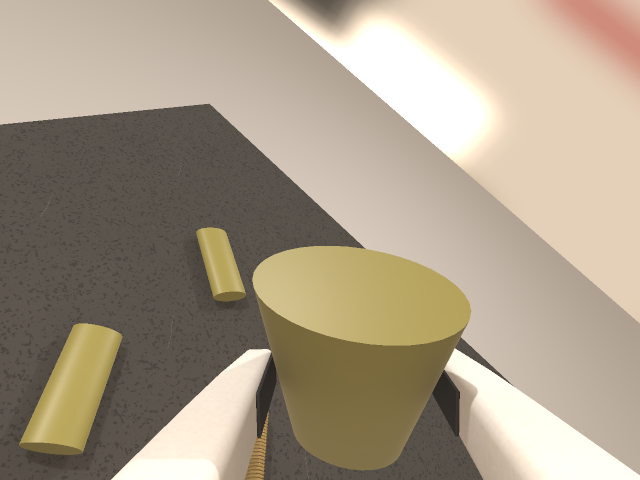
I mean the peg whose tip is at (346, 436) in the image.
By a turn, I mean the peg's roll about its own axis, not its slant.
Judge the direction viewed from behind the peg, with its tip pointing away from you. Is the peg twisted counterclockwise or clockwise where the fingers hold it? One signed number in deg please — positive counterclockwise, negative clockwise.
-13.4
